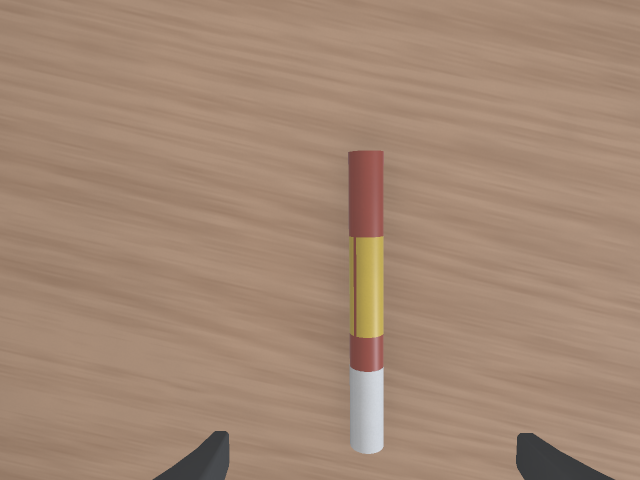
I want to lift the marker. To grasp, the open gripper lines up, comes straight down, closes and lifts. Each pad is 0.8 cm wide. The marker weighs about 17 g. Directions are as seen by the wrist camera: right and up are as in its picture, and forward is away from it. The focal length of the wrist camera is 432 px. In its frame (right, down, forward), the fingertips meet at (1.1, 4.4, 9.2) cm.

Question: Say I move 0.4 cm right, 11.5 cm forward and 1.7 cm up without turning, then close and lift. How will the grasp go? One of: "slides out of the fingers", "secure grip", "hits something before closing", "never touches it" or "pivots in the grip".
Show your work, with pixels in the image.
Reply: Open fingertips: (287, 296) and (414, 296)
Their height above the table: 0.3 cm
Way in: clear.
The fingers overlap it by 1.3 cm from their tips.
Width at the pads: 1.5 cm
Once gripped, the pads press on it head-on.
Weight: about 17 g
Center of mass: (366, 304), 0.3 cm horizontally from the middle of where it's gripped
The pads can hold that.
Answer: secure grip

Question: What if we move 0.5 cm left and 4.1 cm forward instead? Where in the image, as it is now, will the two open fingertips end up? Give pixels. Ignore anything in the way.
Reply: (242, 383) and (441, 384)

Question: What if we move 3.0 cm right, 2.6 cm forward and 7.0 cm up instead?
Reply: (359, 144) and (584, 143)
